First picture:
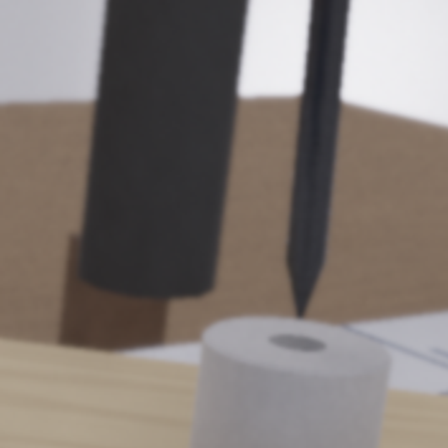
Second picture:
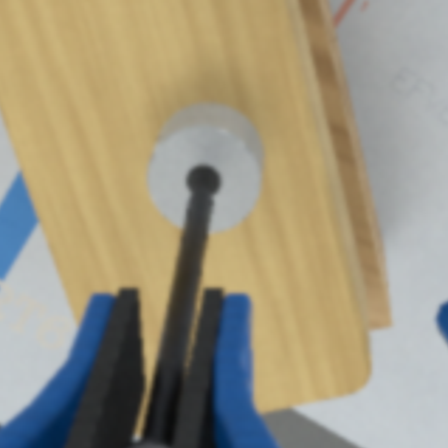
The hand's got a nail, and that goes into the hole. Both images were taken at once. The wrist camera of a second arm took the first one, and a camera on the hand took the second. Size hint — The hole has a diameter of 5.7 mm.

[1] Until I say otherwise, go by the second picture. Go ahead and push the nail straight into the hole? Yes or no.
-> Yes. It's lined up and straight, so slide it straight in.
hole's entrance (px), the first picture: (297,342)
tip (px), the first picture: (299,319)
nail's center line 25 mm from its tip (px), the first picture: (325,58)
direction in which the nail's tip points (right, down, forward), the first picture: [-0.03, 0.96, 0.29]
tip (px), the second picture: (203,187)
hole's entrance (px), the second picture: (203,181)
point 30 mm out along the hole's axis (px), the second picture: (185,256)
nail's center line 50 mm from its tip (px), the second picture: (175,343)
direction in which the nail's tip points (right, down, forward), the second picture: [-0.01, -0.51, 0.86]
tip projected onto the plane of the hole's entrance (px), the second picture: (205,181)
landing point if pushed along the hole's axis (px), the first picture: (296,343)
